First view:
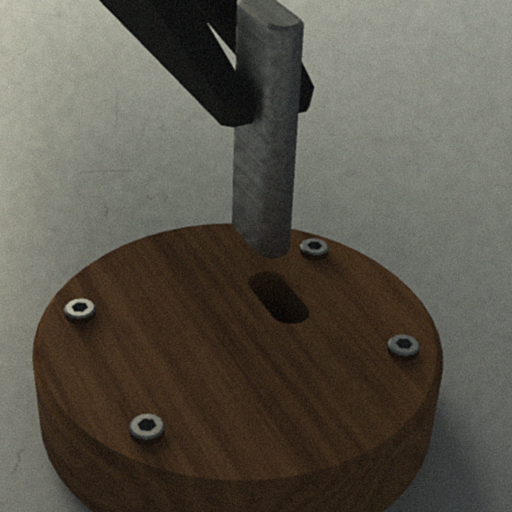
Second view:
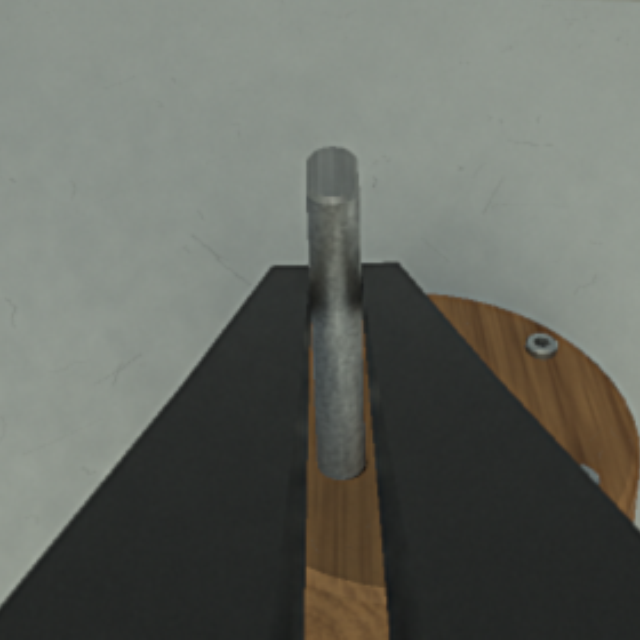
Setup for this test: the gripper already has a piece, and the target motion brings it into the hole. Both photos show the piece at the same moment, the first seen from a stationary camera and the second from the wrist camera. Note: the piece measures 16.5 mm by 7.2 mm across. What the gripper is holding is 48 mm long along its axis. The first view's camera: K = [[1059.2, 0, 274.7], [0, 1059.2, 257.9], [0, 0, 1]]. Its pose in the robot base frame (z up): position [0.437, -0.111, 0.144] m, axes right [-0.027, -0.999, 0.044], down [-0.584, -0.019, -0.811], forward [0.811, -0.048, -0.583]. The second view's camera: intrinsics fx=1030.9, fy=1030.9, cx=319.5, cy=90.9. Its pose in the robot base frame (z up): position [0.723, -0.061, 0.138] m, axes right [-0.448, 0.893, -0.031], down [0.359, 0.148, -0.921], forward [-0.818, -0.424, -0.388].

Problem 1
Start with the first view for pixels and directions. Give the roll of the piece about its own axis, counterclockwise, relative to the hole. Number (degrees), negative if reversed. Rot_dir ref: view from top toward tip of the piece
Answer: +1

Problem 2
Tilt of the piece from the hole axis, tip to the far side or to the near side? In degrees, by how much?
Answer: 0°

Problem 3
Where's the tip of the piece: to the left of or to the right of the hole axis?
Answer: Left

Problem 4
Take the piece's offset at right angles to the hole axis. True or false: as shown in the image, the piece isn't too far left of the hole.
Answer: False

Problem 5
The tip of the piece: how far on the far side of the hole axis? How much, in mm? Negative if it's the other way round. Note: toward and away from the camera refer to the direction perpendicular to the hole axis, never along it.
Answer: +9

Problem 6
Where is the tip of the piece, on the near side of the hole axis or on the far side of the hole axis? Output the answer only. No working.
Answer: Far side

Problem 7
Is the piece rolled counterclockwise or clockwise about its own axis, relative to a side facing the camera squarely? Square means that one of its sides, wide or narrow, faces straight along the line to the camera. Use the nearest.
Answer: Counterclockwise
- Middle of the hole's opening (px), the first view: (279, 296)
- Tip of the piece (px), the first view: (260, 237)
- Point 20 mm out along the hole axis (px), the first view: (284, 211)
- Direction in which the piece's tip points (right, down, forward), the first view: [-0.04, 0.81, 0.58]
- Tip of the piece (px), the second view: (340, 444)
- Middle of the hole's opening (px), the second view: (343, 441)
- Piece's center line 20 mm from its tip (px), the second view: (337, 337)
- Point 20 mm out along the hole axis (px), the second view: (340, 342)
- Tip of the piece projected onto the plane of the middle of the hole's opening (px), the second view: (341, 484)
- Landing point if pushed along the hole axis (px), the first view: (258, 269)

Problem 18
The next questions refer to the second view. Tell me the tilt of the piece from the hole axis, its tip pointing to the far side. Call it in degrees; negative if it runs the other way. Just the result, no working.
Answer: 0

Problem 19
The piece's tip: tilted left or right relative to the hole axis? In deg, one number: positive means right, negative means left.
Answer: 0
